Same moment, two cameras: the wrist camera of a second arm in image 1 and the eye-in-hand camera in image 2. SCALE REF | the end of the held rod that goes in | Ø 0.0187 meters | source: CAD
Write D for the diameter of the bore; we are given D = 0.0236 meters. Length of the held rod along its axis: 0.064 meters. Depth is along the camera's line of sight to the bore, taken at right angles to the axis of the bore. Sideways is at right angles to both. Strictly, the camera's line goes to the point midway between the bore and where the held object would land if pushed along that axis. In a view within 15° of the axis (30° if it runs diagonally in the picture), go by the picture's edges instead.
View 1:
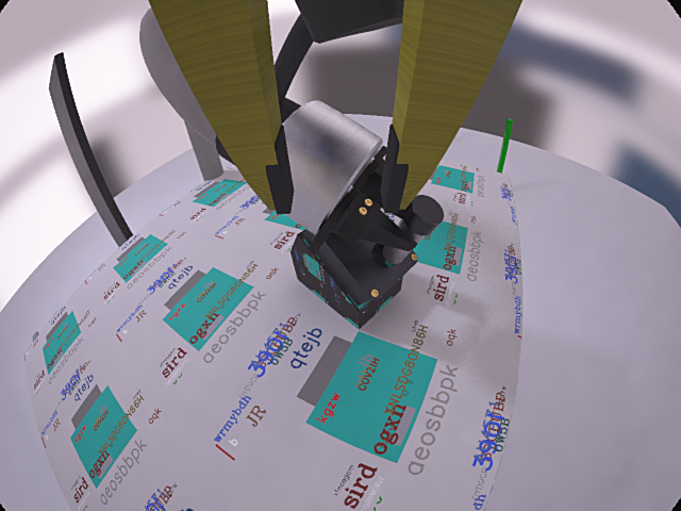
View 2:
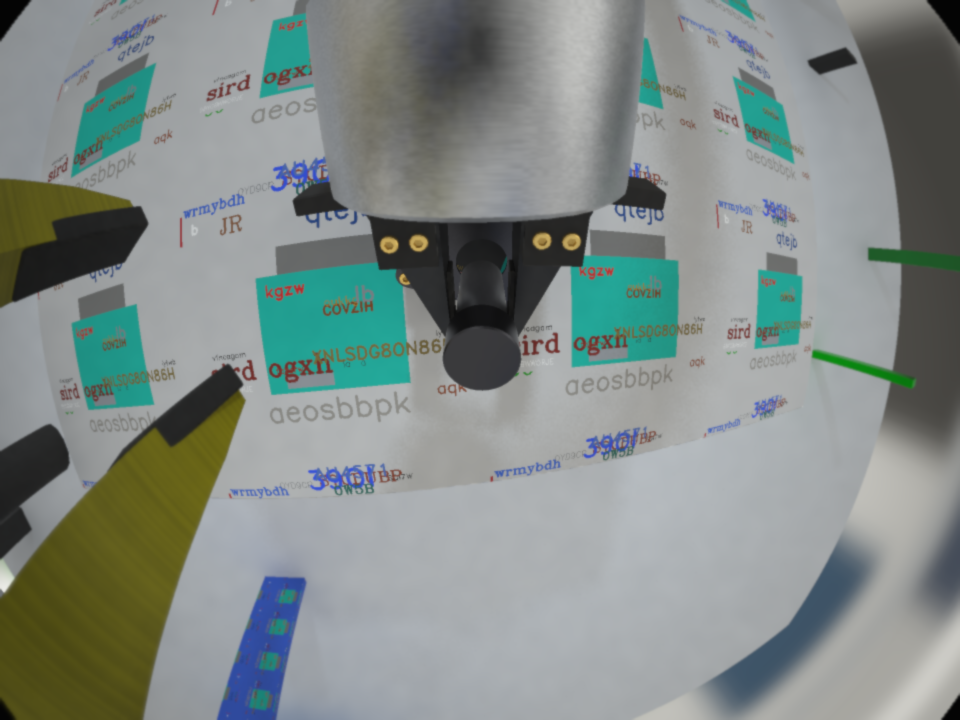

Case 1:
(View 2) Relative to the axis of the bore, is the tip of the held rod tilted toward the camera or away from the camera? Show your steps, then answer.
Tip at (481, 278)
50 mm back along its center line: (481, 337)
If it were straight, that would be at (482, 355)
The difference has a component of 17.1 px toward the camera
At about 2.25 px/mm, that's 17.1 / 2.25 = 7.6 mm
Its tail end leans asin(7.6 / 50) = 9° that way, so its tip points away from the camera
Answer: away
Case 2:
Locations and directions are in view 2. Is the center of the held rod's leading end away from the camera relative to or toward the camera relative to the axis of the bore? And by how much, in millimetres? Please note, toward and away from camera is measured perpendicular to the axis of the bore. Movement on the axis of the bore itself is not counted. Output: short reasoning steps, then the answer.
View 2: tip at (481, 278), bore at (481, 262)
View 1: tip at (392, 254), bore at (384, 254)
Let g be the gap along the axis, d the offset away from view 2's camera, and s the offset to the right in view 2
s ≈ -0.2 mm
In view 2 it looks 7.5 mm out along the axis: 0.47 g + 0.88 d = 7.5
In view 1 it looks 4.0 mm across the axis (down is positive): 0.94 d - 0.35 s = 4.0
Solving: g = 8.1 mm, d = 4.2 mm
Answer: away, 4.2 mm
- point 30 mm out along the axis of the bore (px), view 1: (402, 240)
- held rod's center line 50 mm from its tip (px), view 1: (419, 220)
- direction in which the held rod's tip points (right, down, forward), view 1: [-0.18, 0.44, 0.88]
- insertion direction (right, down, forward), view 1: [-0.32, 0.36, 0.88]
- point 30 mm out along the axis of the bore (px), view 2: (482, 298)
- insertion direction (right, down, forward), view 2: [0.00, -0.71, 0.70]
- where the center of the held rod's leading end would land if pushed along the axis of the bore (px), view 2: (481, 269)
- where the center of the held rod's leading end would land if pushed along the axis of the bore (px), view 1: (388, 257)
